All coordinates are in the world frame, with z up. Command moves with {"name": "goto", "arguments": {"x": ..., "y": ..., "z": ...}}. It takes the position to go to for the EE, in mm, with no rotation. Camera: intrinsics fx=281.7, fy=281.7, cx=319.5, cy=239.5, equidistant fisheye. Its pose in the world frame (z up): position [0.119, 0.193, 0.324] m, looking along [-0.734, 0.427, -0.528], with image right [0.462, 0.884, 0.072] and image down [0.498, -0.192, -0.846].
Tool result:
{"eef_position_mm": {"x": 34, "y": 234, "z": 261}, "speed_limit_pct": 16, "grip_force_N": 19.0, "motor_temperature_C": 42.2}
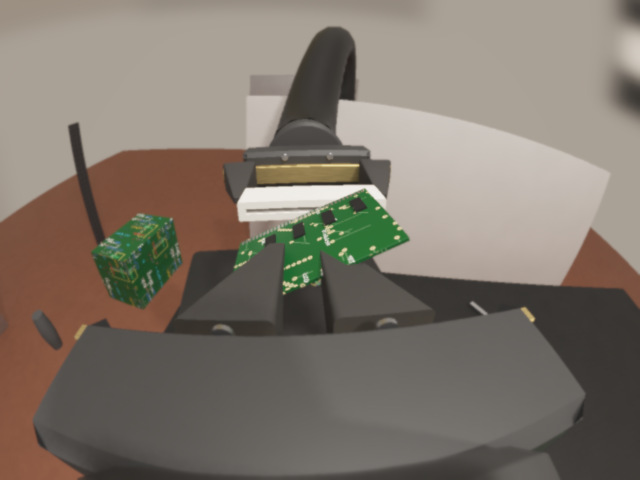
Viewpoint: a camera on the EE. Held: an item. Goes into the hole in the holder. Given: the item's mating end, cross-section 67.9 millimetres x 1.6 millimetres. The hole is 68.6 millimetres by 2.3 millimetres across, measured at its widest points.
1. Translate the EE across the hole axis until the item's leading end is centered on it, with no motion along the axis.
{"name": "goto", "arguments": {"x": 36, "y": 239, "z": 262}}
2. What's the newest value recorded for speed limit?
16%
